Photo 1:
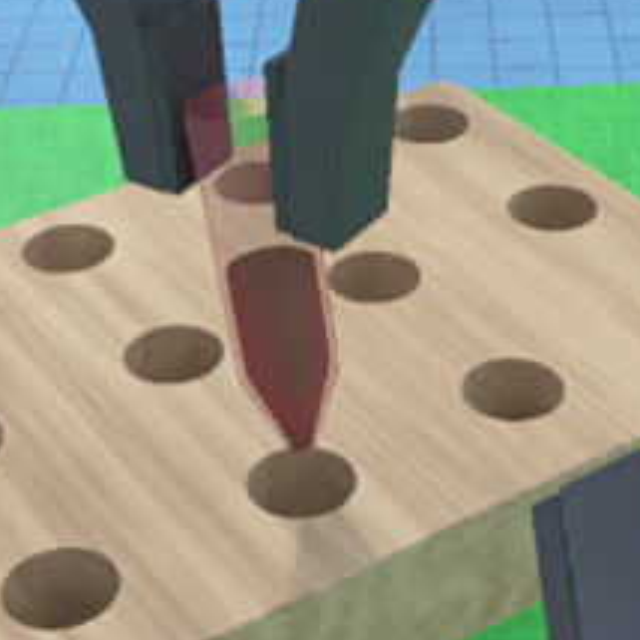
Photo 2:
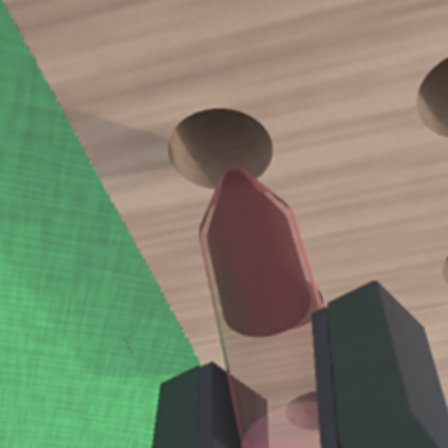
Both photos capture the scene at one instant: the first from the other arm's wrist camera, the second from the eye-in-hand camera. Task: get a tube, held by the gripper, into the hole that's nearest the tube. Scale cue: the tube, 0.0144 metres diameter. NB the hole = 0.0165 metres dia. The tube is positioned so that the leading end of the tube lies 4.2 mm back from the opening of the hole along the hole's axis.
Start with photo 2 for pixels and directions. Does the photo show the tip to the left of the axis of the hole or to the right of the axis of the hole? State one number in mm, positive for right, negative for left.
1.9
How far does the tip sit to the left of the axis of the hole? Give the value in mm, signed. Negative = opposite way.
-1.9
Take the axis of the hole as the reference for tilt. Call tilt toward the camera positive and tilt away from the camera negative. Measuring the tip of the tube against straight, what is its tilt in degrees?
-4°
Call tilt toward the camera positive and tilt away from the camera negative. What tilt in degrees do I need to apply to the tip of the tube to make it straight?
+4°
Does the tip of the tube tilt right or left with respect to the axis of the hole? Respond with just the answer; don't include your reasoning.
Left
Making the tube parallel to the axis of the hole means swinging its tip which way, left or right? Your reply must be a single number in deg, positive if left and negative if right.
-9
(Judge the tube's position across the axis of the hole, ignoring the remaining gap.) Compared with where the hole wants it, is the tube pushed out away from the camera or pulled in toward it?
Pushed out
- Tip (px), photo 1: [302, 449]
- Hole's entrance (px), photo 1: [301, 481]
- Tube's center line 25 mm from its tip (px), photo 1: [274, 291]
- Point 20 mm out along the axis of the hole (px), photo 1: [293, 369]
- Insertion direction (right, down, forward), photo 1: [0.02, 0.68, 0.73]
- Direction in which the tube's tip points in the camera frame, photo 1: [0.13, 0.76, 0.63]
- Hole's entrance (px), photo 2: [220, 150]
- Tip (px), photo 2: [232, 174]
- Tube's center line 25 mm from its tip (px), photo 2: [262, 288]
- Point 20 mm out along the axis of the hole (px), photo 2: [220, 244]
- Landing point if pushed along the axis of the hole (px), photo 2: [232, 155]
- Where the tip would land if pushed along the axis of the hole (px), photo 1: [304, 472]
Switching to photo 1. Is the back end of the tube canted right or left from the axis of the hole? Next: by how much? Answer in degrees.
Left, 5 degrees
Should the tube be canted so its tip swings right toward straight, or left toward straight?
Left
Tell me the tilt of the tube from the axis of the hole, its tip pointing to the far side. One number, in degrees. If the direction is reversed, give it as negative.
-8
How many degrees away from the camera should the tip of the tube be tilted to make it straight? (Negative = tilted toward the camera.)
8°
